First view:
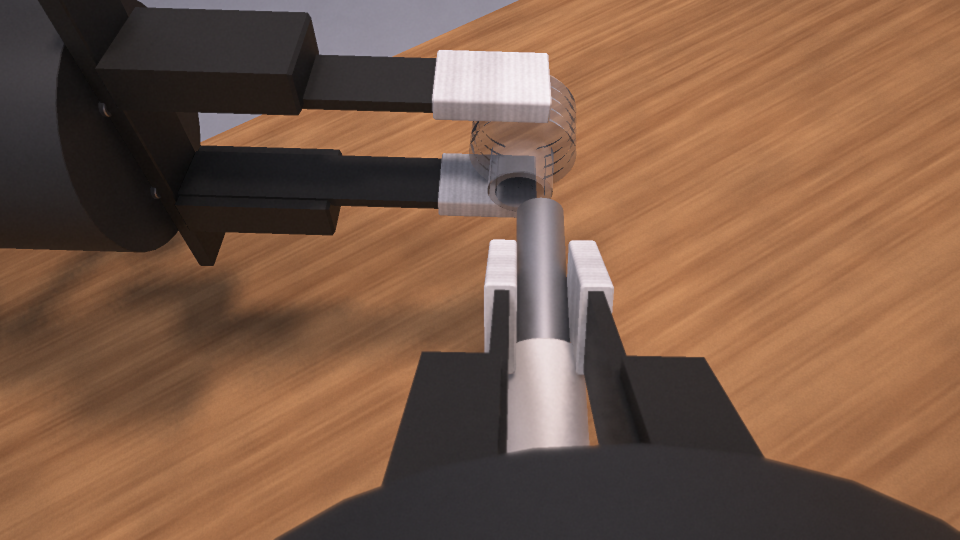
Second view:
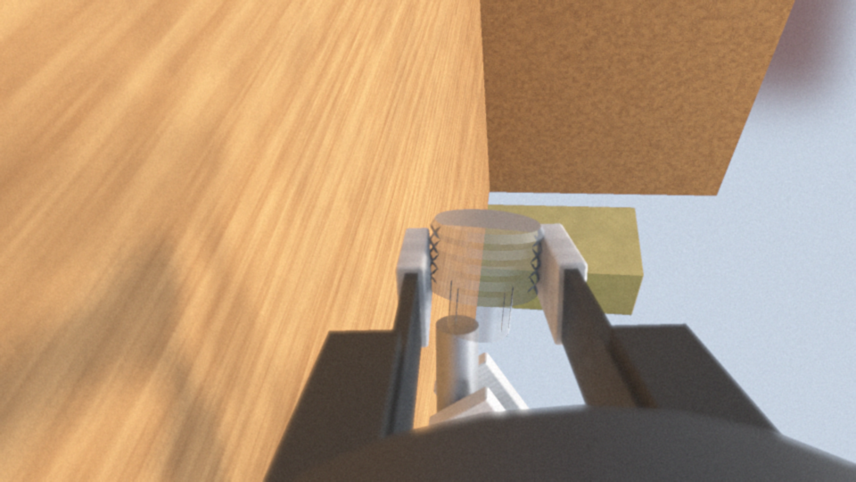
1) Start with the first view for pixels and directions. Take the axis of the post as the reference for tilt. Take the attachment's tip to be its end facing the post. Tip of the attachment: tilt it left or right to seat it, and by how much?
Right by 3°

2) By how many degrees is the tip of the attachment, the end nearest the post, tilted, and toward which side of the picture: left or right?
3° to the left

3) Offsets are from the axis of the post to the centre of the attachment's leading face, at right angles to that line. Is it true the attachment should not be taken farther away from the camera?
No

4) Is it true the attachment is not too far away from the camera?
Yes

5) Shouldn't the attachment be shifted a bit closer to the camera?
No

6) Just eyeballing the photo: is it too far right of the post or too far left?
It's too far left.

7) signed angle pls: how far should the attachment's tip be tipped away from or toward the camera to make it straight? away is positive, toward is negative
-4°
